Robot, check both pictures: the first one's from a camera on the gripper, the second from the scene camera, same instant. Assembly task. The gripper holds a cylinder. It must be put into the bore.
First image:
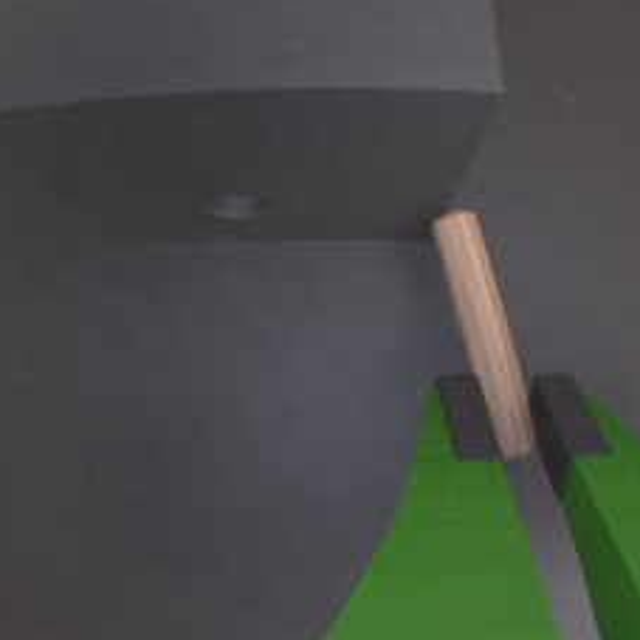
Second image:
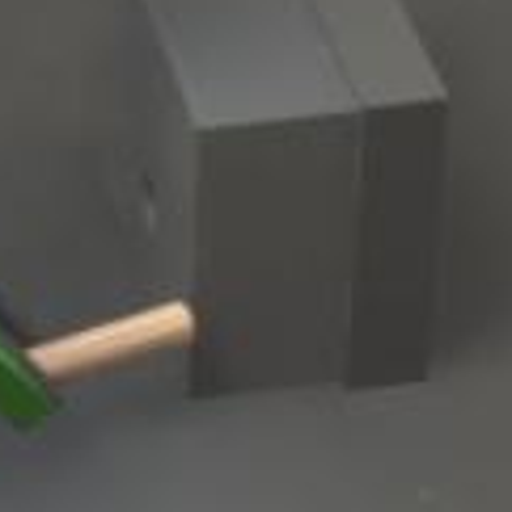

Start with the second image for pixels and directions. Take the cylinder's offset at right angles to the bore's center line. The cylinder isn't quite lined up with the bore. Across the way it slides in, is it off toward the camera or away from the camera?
toward
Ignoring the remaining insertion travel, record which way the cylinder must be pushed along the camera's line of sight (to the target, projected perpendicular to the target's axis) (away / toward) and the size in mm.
Away, 28 mm
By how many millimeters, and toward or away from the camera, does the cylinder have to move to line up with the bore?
28 mm away from the camera.
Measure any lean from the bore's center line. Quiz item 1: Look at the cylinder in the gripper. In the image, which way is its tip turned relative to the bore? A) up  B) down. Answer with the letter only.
A
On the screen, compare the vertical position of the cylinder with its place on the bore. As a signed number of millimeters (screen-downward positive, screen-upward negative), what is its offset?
+22 mm
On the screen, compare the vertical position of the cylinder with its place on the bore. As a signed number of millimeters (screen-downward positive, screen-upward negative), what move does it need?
-22 mm
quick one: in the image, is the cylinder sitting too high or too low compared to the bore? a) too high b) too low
b
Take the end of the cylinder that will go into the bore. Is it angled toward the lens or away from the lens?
Away from the lens
